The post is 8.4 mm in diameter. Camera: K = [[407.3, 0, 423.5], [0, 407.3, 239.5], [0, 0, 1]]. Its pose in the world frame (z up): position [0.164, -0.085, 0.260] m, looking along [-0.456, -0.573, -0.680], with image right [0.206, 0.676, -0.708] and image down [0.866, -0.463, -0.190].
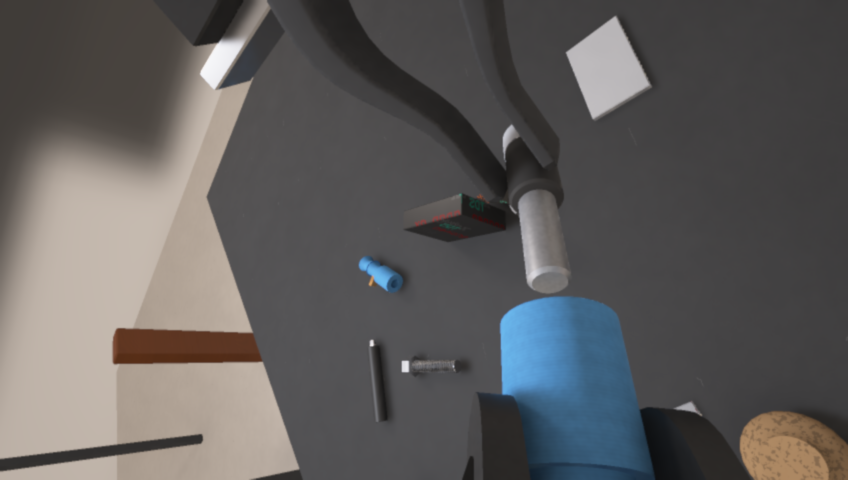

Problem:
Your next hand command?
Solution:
Tilt the gripped part's back end 5° toward the viewer, pivoting on its leading end. Move the gripped part 3.7 mm away from the viewer. Then push it straight on.
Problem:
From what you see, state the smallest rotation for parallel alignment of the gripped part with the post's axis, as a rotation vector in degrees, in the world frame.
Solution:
[-2, -3, 4]
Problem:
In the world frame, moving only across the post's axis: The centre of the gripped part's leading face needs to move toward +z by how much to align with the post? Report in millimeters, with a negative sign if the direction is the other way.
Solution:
-2.9
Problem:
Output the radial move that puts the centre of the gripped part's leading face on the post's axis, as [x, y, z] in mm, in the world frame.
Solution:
[1.2, -2.0, -2.9]
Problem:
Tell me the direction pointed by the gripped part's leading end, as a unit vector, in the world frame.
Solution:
[-0.94, 0.07, -0.33]
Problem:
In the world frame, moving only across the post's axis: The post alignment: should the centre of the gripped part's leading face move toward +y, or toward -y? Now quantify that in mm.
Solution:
2.0 mm -y
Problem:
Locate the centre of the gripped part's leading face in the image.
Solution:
(557, 324)
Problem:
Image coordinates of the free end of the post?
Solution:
(549, 282)
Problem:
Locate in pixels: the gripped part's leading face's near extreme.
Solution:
(552, 295)
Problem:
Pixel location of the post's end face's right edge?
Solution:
(568, 280)
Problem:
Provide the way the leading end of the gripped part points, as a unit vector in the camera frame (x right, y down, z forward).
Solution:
[0.09, -0.79, 0.61]
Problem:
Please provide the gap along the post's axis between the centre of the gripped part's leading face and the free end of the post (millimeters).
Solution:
11.5
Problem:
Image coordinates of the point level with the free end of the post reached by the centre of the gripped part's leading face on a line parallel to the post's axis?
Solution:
(548, 271)
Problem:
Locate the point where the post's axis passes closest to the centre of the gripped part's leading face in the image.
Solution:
(558, 335)
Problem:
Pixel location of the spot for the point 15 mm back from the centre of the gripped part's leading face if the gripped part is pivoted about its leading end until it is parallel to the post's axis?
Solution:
(572, 414)
